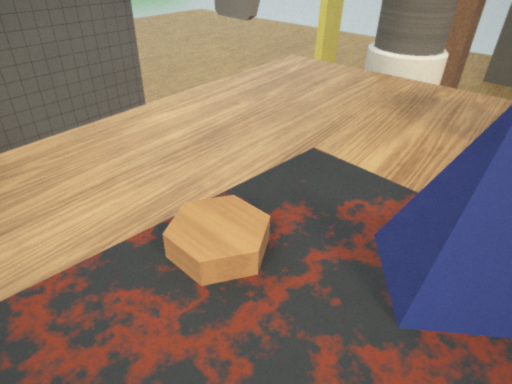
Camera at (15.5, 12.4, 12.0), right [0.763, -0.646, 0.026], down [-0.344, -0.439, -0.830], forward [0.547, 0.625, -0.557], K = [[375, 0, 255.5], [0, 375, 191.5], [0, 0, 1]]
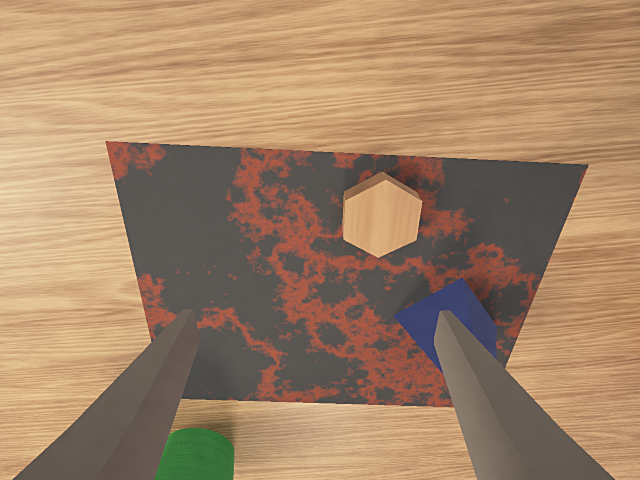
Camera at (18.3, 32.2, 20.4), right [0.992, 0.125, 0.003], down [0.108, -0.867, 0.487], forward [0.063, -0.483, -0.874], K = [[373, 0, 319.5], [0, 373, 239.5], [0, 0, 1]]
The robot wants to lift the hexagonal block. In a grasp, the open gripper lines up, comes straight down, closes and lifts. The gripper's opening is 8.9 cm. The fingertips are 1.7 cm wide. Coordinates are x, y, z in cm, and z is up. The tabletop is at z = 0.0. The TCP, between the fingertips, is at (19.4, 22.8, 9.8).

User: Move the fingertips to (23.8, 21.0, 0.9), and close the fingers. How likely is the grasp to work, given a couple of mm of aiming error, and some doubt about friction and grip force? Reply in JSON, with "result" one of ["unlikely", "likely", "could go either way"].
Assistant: {"result": "unlikely"}
